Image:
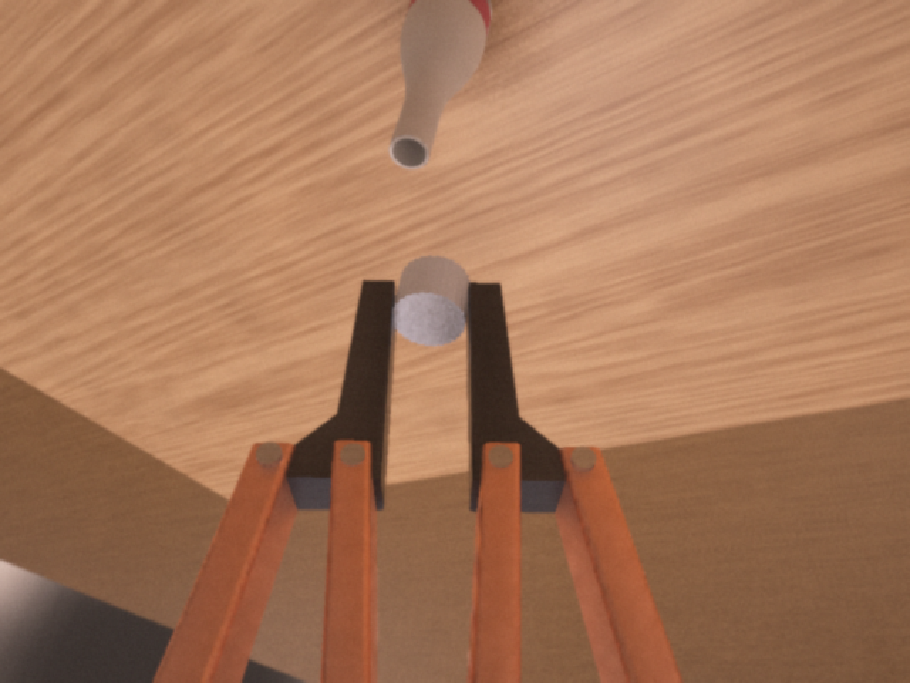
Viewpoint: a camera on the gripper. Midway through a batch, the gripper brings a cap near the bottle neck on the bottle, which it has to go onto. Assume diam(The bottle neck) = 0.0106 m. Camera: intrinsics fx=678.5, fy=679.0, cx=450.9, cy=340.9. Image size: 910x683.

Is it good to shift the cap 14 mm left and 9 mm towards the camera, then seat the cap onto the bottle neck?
No. Tilt the cap's rear end 6.9° away from the camera, pivoting on its leading end. Then make that move, and push it straight on.
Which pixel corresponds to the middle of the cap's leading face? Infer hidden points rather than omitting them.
(435, 282)
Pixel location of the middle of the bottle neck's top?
(409, 153)
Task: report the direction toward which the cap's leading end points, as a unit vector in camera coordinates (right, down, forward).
[0.11, -0.71, 0.69]
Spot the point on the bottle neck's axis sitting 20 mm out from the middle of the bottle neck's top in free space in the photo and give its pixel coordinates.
(393, 205)
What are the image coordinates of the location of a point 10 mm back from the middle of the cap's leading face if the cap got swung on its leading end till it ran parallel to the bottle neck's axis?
(428, 314)
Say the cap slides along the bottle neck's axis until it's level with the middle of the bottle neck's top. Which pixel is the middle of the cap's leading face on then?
(455, 193)
